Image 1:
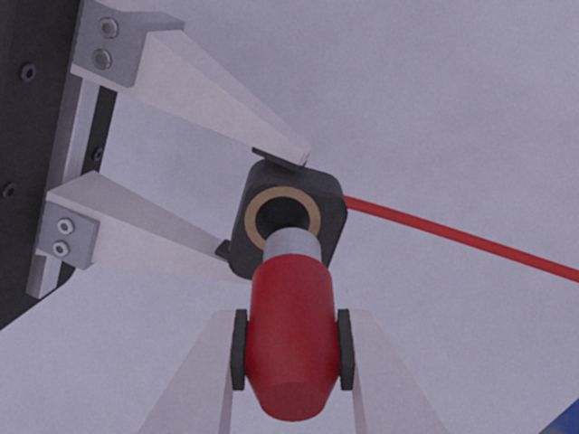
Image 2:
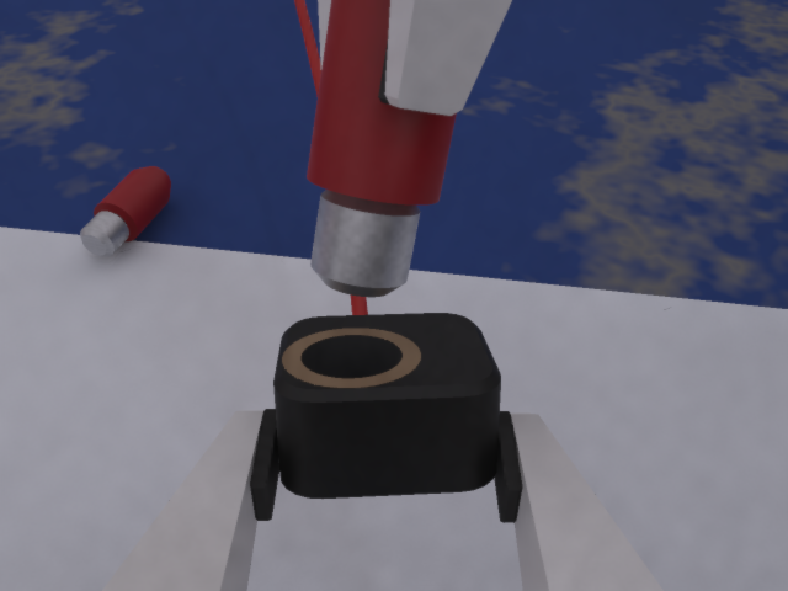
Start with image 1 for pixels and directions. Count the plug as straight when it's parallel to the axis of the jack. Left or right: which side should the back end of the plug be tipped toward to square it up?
Right

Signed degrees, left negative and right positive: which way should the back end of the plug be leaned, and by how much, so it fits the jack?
+2°

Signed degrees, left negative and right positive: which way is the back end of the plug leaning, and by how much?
-2°

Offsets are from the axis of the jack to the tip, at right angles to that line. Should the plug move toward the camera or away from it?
toward

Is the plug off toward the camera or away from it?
away

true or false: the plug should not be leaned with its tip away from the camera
false

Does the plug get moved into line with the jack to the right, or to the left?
left

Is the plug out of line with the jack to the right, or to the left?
right

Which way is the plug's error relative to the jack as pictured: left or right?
Right
